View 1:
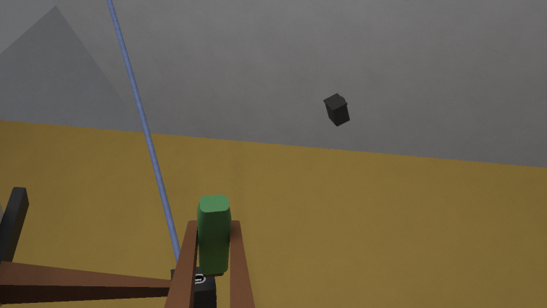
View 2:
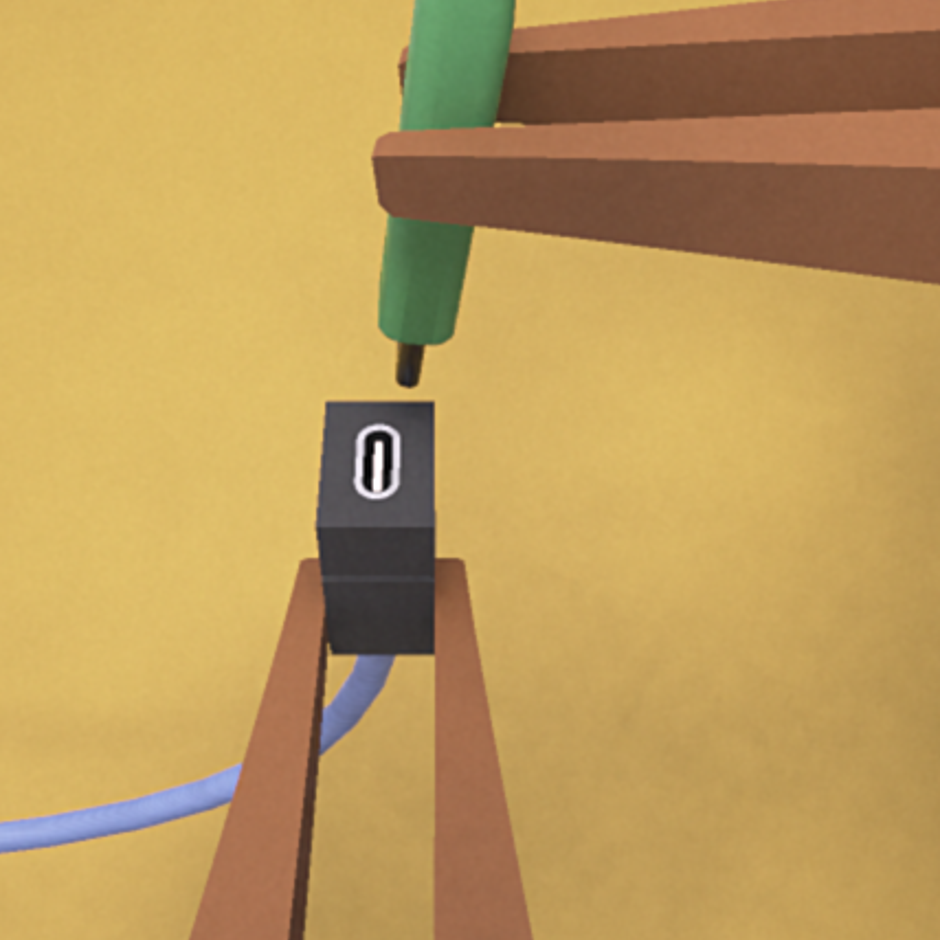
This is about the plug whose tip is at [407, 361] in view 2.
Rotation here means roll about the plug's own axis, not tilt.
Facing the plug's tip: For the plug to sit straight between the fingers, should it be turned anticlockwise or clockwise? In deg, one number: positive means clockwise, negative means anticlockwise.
-8
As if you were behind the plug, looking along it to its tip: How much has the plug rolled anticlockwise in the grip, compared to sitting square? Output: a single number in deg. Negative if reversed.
8
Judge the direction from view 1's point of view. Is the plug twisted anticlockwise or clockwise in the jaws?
Anticlockwise
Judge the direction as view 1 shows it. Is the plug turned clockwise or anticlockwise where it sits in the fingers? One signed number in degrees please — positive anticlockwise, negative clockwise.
8
